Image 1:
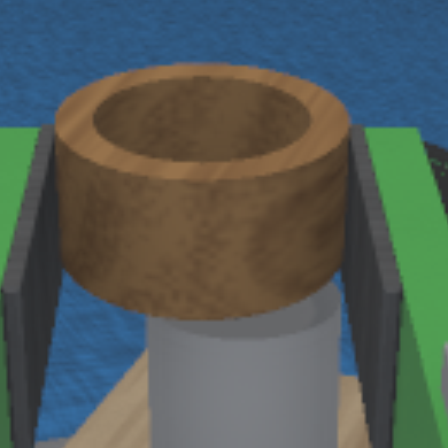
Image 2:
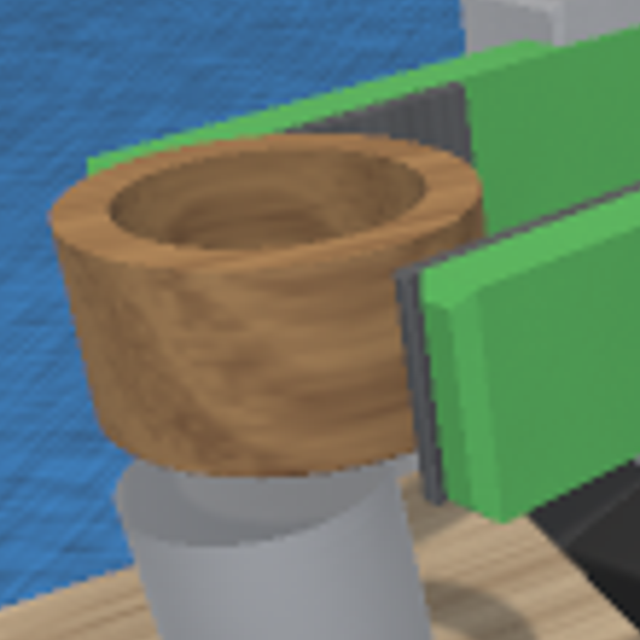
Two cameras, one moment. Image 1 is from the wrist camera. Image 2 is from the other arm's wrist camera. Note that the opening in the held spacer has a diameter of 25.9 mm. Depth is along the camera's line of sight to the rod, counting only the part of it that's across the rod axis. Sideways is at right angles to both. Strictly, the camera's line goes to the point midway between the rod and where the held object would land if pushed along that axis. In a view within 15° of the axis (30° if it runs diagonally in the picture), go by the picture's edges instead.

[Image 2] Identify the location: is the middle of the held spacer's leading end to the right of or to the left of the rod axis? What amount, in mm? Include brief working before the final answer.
Leading end at [303, 391], rod at [255, 472]
Gap along the axis ≈ 8.2 mm
Pushed straight on, it lands at [323, 471]
Its miss has a component of 66.7 px right
Scale that way ≈ 11.24 px/mm
Offset = 66.7 / 11.24 = 5.9 mm
Answer: 5.9 mm right
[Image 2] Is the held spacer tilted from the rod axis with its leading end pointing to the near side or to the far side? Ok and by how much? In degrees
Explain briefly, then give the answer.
If it were straight, the held spacer would be seen about 63° from end-on
It's seen about 67° from end-on
Its back end leans 67 - 63 = 4° to the far side, so its leading end points to the near side
Answer: 4 degrees to the near side
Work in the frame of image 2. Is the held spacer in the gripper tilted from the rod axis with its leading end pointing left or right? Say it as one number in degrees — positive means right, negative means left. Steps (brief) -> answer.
Leading end at [303, 391]
10 mm back along its center line: [285, 284]
If it were straight, that would be at [277, 287]
The difference has a component of 8.5 px right
At about 11.98 px/mm, that's 8.5 / 11.98 = 0.7 mm
Its back end leans asin(0.7 / 10) = 4° that way, so its leading end points left
Answer: -4
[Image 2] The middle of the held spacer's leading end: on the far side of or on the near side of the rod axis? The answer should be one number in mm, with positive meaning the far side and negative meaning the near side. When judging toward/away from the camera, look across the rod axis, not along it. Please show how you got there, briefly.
Image 2: leading end at [303, 391], rod at [255, 472]
Image 1: leading end at [202, 248], rod at [243, 295]
Let g be the gap along the axis, d the offset away from image 2's camera, and s the offset to the right in image 2
s ≈ 5.9 mm
In image 2 it looks 6.0 mm out along the axis: 0.88 g + 0.48 d - 0.01 s = 6.0
In image 1 it looks -5.1 mm across the axis (right is positive): 0.86 d - 0.51 s = -5.1
Solving: g = 8.2 mm, d = -2.4 mm
Answer: -2.4
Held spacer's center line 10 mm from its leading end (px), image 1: [202, 175]
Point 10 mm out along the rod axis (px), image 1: [243, 223]
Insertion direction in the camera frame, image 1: [0.01, 0.93, 0.36]
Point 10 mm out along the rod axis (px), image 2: [228, 374]
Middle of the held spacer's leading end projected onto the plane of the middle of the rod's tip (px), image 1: [202, 308]
